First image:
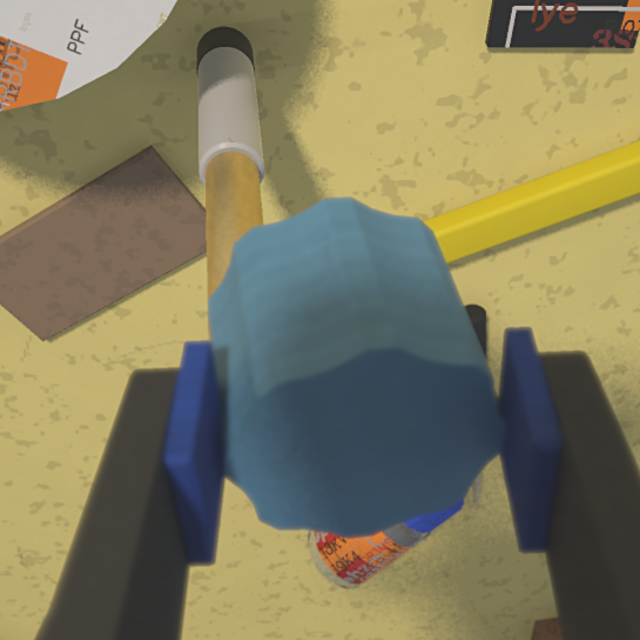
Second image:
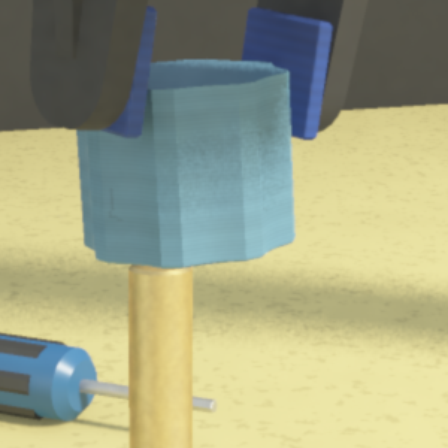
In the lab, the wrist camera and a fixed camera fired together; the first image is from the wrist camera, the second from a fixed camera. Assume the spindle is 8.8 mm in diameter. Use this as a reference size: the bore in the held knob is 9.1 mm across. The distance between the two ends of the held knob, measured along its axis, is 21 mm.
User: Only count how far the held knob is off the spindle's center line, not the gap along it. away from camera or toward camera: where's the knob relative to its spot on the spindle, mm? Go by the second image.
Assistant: toward camera, 21.6 mm
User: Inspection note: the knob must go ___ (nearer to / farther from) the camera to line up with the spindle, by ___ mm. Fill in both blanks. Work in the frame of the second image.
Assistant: Farther from, 21.6 mm
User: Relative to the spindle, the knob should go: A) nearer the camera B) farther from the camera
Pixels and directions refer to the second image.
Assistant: B
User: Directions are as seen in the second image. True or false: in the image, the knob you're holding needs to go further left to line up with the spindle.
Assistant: True
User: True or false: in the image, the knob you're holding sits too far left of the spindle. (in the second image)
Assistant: False
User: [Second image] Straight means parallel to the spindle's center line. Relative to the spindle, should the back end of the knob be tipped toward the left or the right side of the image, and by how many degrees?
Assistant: Toward the right side, 3 degrees
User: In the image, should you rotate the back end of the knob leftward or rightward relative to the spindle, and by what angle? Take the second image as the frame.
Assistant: Rightward, 3°
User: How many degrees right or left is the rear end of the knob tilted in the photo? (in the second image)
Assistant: 3° left.
